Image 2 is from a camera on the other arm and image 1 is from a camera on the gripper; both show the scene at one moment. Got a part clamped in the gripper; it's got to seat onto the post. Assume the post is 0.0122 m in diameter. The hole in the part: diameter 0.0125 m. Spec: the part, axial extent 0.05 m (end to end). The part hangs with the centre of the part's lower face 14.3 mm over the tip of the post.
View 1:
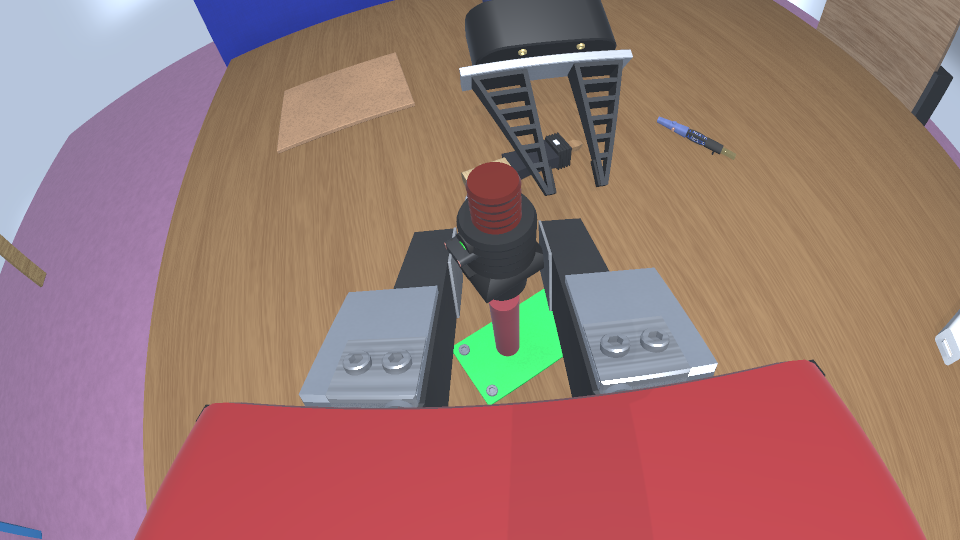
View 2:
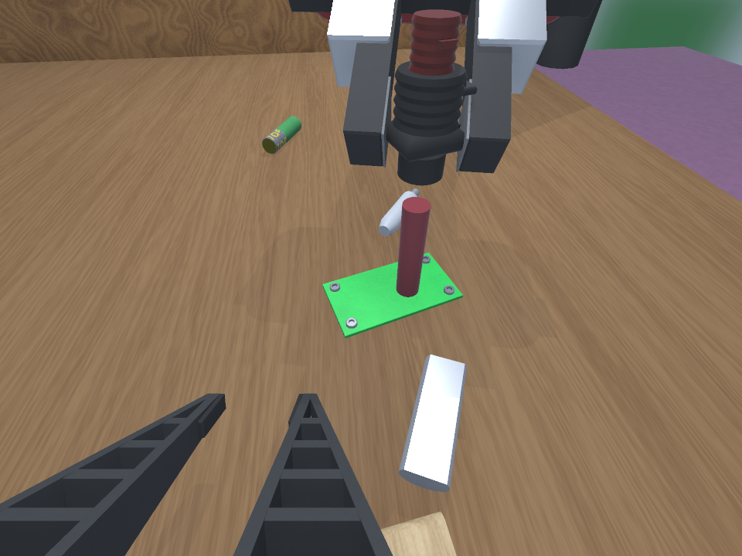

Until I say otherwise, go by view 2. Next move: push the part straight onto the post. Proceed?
Yes. It's lined up and straight, so push it straight on.
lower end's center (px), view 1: (502, 278)
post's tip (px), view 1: (503, 297)
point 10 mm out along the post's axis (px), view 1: (502, 284)
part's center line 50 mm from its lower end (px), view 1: (493, 180)
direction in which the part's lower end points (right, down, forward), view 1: [0.09, 0.52, 0.85]
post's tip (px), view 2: (416, 204)
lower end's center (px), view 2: (419, 173)
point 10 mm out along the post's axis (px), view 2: (418, 183)
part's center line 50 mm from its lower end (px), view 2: (437, 15)
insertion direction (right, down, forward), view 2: [0.00, 0.69, 0.72]
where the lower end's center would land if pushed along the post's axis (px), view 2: (416, 204)
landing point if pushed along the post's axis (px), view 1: (503, 297)
